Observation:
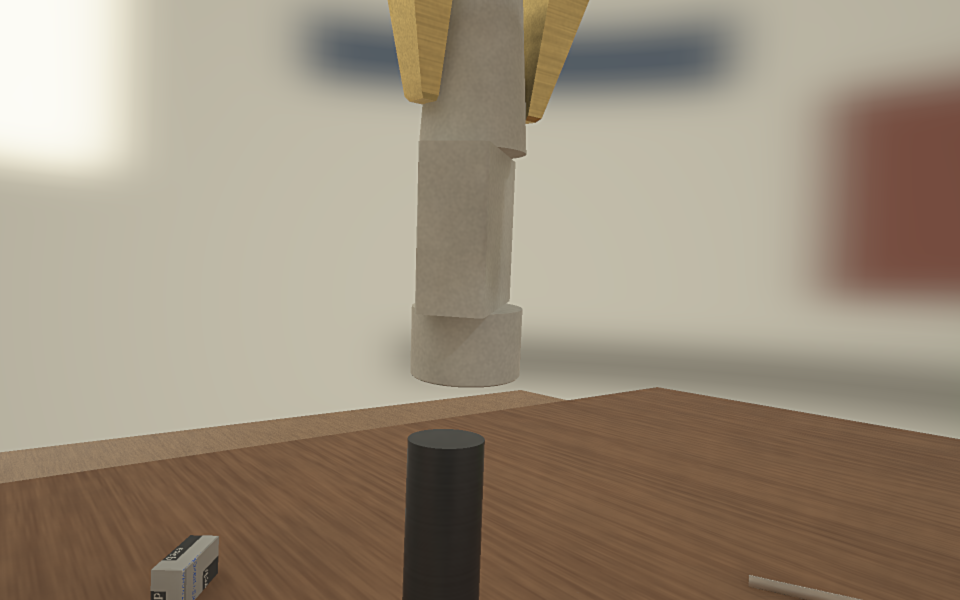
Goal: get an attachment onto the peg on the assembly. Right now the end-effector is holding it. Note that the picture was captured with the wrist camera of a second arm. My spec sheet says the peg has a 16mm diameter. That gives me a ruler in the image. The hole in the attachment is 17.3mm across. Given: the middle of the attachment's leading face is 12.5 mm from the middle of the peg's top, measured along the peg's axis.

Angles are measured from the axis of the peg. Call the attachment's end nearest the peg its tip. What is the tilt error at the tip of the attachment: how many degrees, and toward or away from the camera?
5.6° away from the camera

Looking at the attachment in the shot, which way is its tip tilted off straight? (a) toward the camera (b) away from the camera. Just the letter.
b

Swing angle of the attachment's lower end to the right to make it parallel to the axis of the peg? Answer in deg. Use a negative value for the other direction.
-0.2

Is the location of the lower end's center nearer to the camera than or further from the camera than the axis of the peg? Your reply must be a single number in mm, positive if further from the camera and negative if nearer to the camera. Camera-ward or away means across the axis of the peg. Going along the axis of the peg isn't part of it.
7.6

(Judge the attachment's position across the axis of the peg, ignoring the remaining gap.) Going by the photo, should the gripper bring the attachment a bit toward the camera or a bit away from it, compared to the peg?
A bit toward the camera, 7.6 mm.

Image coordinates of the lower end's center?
[465, 373]

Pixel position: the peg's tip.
[446, 438]

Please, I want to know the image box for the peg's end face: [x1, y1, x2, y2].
[407, 428, 484, 448]

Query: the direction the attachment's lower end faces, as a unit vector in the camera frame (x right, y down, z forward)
[-0.04, 0.99, 0.12]

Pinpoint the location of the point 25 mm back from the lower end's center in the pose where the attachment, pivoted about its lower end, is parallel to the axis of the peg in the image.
[469, 260]

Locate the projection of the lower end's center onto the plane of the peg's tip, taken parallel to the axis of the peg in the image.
[463, 429]
